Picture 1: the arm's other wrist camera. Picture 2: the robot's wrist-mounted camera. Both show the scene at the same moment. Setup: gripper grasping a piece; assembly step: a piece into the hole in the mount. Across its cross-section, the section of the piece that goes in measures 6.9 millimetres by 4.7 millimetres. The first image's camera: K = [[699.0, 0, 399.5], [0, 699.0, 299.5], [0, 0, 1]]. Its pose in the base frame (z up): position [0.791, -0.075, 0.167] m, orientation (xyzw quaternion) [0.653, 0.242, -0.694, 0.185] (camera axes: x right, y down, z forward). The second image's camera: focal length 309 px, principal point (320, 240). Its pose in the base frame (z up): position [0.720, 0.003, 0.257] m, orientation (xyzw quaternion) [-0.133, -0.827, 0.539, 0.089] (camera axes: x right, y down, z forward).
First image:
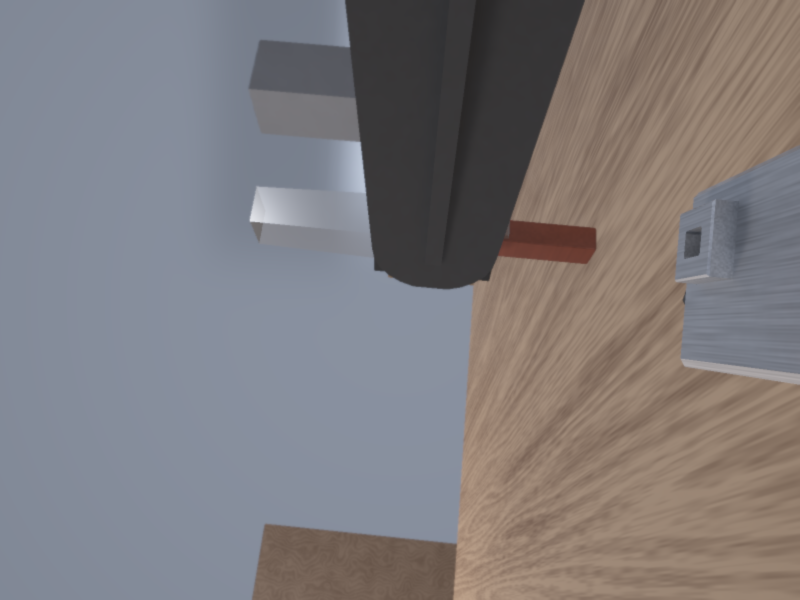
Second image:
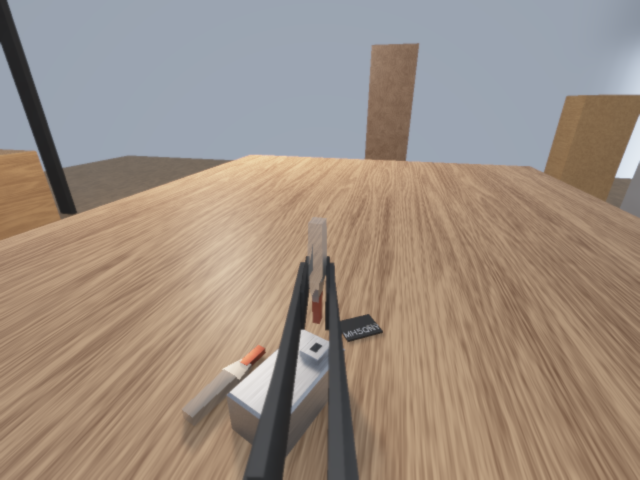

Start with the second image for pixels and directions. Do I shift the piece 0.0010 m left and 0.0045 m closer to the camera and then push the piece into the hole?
No. Twist the piece 19° clockwise, as seen from its tail end. Then make that move, and slide it straight in.
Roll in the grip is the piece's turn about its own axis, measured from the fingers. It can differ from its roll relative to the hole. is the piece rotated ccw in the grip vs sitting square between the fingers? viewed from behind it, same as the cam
no
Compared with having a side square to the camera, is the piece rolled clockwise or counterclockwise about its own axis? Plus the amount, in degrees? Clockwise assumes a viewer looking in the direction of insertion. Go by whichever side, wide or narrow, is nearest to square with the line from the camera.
Can't tell exactly from this view: probably between 39° clockwise and 10° clockwise. A closer look or another angle would help.
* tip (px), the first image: (591, 246)
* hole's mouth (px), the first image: (692, 242)
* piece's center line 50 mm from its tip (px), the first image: (333, 222)
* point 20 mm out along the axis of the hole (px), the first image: (584, 233)
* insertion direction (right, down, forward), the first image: [1.00, 0.09, -0.03]
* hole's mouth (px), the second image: (315, 347)
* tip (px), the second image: (317, 320)
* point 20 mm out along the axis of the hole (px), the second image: (315, 321)
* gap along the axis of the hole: 0.0175 m
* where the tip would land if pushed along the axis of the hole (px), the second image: (317, 342)
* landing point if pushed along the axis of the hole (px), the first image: (683, 254)
